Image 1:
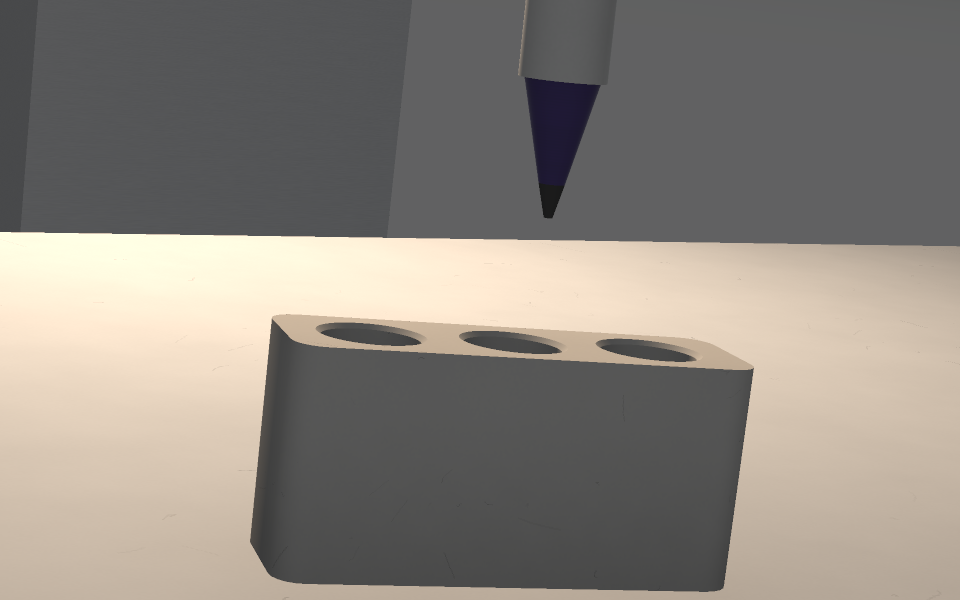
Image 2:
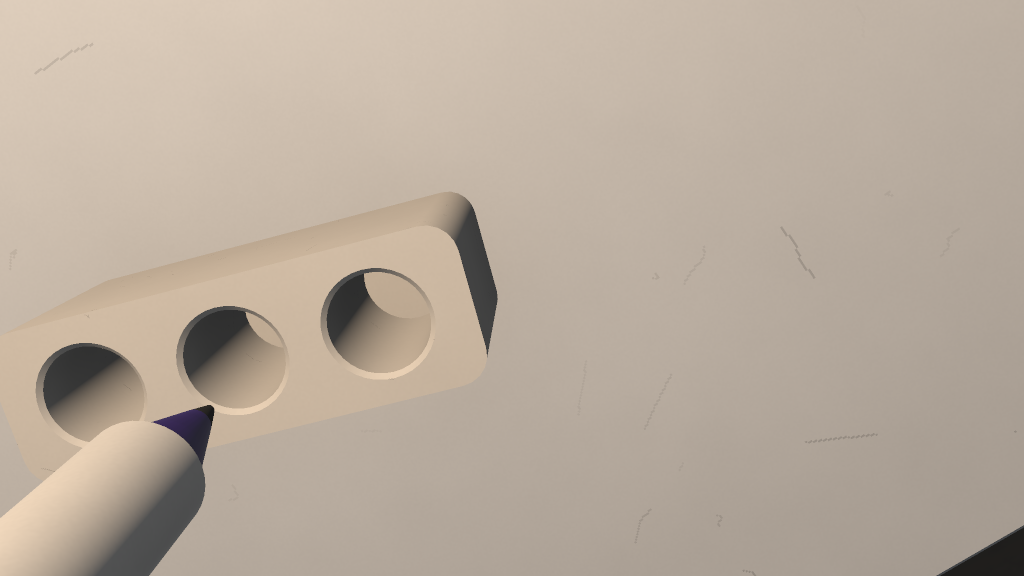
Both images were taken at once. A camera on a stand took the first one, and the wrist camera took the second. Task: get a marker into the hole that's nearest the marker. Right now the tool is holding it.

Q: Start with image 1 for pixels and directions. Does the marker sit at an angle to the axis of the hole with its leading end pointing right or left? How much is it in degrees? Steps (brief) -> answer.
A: Leading end at (548, 217)
30 mm back along its center line: (563, 76)
If it were straight, that would be at (564, 76)
The difference has a component of 1.7 px left
At about 4.79 px/mm, that's 1.7 / 4.79 = 0.4 mm
Its tail end leans asin(0.4 / 30) = 1° that way, so its leading end points right
Answer: 1 degree right
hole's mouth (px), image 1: (513, 342)
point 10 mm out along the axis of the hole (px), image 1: (518, 296)
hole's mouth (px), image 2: (232, 361)
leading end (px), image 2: (209, 409)
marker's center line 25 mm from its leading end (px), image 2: (154, 467)
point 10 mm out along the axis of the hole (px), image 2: (217, 376)
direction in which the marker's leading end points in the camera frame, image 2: [0.04, -0.24, 0.97]
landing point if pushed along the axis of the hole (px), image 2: (253, 363)
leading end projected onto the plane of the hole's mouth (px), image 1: (532, 344)
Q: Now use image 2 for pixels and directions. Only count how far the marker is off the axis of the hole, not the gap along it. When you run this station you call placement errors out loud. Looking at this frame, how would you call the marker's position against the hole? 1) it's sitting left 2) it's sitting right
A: 2
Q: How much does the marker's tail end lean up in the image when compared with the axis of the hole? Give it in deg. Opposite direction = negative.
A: 0
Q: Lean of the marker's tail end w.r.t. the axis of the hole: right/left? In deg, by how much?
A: 1 degree left
